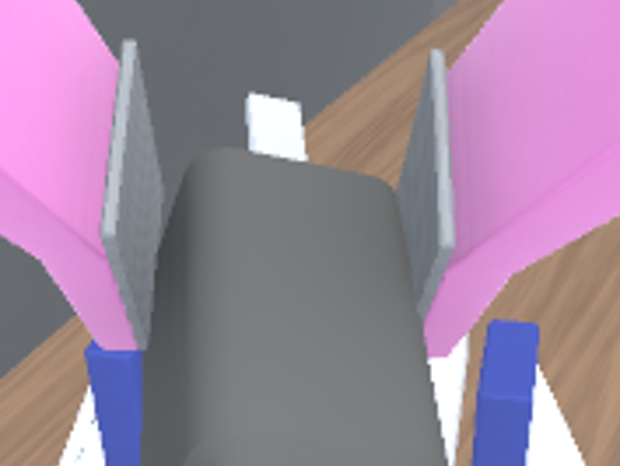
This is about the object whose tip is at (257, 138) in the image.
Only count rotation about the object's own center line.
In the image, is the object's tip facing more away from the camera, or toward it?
Away

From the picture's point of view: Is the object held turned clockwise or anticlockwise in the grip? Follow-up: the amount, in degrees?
Clockwise, 17°
